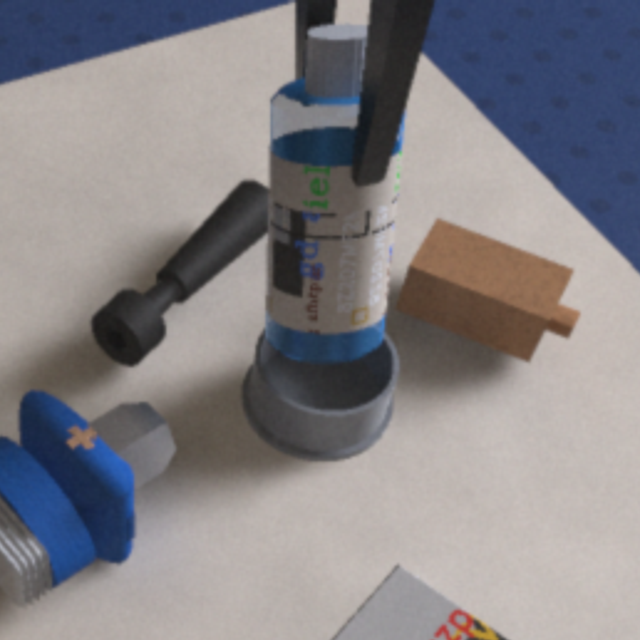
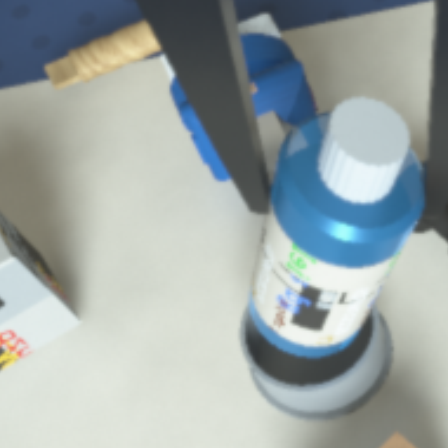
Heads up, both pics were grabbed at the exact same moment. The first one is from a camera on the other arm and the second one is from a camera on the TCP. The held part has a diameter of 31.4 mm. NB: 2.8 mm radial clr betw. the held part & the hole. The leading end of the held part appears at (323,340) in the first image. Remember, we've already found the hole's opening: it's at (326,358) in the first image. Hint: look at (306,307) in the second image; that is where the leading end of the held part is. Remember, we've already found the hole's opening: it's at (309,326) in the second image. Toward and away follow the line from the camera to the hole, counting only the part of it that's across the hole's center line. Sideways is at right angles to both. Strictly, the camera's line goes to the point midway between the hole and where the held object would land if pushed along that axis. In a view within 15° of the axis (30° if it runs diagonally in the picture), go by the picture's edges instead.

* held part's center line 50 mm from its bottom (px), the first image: (335,147)
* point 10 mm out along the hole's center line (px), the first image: (333,332)
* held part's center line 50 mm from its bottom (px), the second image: (343,205)
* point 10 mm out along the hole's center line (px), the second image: (301,309)
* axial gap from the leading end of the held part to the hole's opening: 7.1 mm
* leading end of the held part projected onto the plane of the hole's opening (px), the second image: (311,319)
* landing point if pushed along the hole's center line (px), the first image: (319,358)
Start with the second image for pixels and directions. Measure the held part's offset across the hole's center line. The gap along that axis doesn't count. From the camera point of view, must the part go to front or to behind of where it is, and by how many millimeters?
To front, 1.7 mm
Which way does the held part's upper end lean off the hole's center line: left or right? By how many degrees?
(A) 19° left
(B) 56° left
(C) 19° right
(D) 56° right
C
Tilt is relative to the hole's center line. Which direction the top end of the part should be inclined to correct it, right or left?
It should be inclined to the left.
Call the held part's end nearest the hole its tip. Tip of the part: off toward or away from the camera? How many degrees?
Away, 11°
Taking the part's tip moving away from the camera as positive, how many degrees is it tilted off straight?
11°
